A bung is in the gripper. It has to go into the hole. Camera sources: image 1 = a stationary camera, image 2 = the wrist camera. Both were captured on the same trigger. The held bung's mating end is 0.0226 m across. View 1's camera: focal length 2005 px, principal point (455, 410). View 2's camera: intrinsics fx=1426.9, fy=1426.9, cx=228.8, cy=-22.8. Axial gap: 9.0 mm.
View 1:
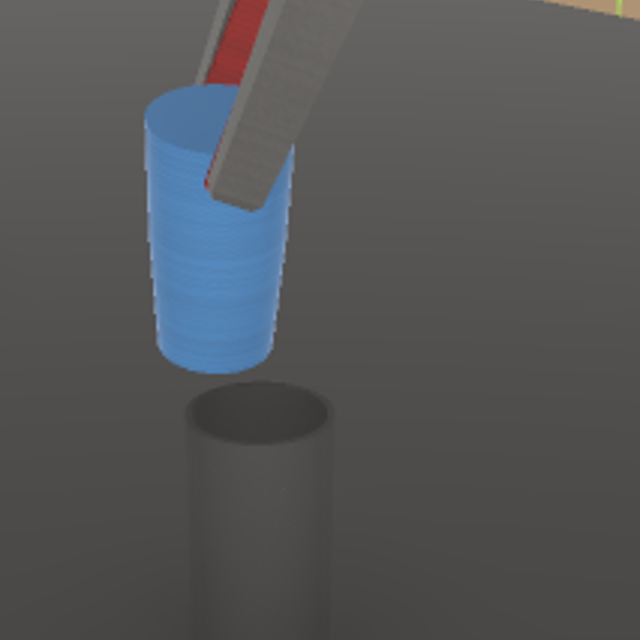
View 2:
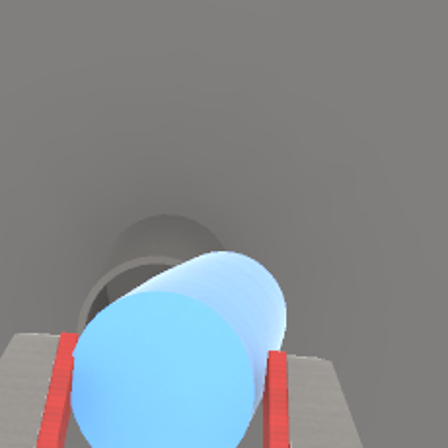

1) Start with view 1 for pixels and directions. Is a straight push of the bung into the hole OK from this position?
Not yet. Swing the bung's tail end 2.1° left and 10.7° to the far side, pivoting on its tip. Move the bung 7 mm right and 10 mm to the near side. Then push it straight in.
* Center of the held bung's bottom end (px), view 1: (215, 341)
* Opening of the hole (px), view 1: (260, 412)
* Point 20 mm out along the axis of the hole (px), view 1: (259, 303)
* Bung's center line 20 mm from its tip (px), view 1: (217, 241)
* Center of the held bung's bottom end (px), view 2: (224, 314)
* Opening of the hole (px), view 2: (155, 335)
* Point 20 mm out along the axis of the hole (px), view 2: (149, 366)
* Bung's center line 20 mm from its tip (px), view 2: (197, 344)
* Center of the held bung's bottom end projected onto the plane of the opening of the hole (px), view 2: (224, 302)
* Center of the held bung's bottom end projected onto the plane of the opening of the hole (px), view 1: (216, 389)
